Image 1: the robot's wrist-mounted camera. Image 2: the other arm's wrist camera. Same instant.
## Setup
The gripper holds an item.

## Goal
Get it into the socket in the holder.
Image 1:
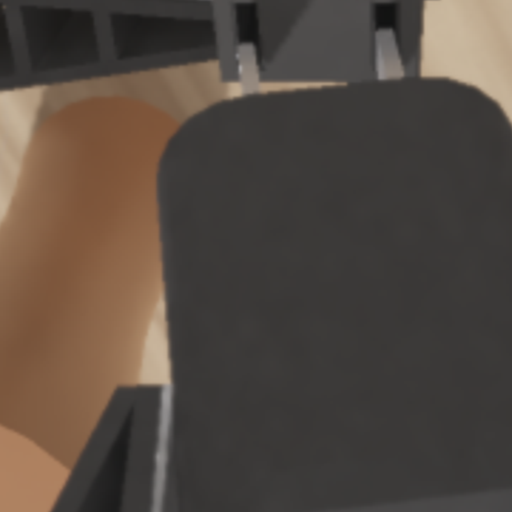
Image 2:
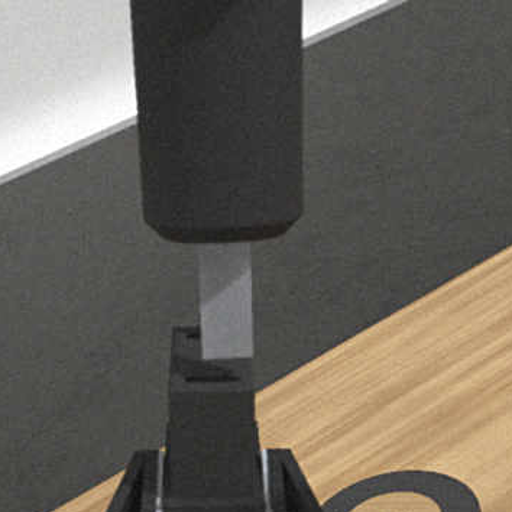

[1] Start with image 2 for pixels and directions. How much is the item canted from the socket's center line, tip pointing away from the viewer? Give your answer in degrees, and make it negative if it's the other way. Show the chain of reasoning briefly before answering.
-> If it were straight, the item would be seen about 64° from end-on
It's seen about 74° from end-on
Its tail end leans 74 - 64 = 10° away from the viewer, so its tip points toward the viewer
=> -10
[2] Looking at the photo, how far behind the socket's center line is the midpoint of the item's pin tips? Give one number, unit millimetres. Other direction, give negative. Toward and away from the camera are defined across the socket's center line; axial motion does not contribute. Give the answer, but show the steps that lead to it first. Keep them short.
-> Image 2: tip at [226, 345], socket at [211, 354]
Image 1: tip at [316, 64], socket at [316, 36]
Let g be the gap along the axis, d the offset away from image 2's camera, and s the offset to the right in image 2
s ≈ 2.1 mm
In image 2 it looks 1.2 mm out along the axis: 0.89 g + 0.45 d = 1.2
In image 1 it looks 0.3 mm across the axis (right is positive): 0.99 d + 0.15 s = 0.3
Solving: g = 1.4 mm, d = 0.0 mm
=> 0.0
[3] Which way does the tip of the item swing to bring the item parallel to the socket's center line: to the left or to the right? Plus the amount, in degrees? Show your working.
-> Tip at [226, 345]
30 mm back along its center line: [218, 105]
If it were straight, that would be at [225, 111]
The difference has a component of 6.2 px to the left
At about 8.46 px/mm, that's 6.2 / 8.46 = 0.7 mm
Its tail end leans asin(0.7 / 30) = 1° that way, so its tip points to the right
=> left, 1°
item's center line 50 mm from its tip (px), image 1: [391, 445]
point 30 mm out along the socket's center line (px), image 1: [289, 248]
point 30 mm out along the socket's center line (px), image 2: [207, 123]
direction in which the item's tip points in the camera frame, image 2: [0.04, 0.93, 0.35]
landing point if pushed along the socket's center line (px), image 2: [226, 354]
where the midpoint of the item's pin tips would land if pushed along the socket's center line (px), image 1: [317, 55]
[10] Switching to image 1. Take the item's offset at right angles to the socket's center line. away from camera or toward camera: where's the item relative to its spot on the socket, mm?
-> away from camera, 2.1 mm
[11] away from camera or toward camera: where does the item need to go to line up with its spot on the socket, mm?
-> toward camera, 2.1 mm
